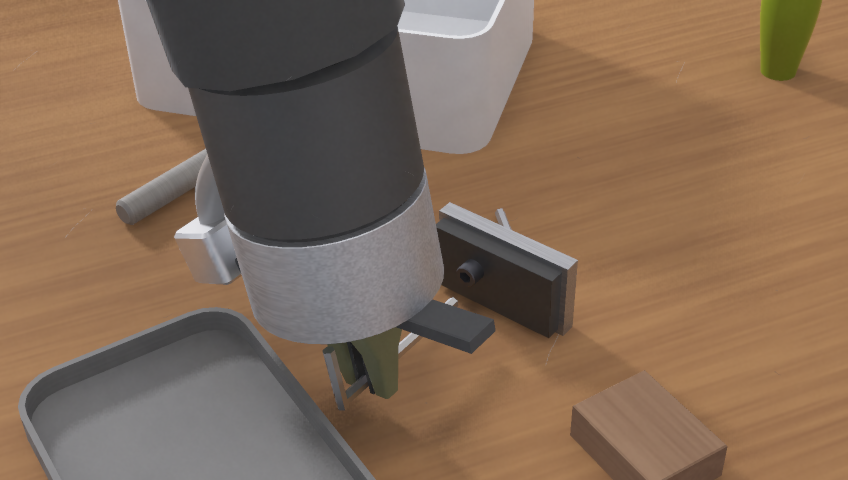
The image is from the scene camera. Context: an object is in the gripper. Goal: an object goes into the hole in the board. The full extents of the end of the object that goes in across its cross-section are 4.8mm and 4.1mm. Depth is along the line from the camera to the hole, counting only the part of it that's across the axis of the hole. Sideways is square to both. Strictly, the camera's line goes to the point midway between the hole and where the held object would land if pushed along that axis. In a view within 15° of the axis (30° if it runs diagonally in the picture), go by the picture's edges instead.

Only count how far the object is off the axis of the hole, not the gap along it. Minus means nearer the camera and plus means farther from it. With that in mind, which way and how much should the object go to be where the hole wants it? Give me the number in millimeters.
-3.6 mm
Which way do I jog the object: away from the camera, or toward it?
toward
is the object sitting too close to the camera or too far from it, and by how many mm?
too far from the camera, 3.6 mm
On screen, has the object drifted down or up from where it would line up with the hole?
Down
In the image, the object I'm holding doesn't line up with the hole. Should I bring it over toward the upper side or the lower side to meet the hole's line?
upper
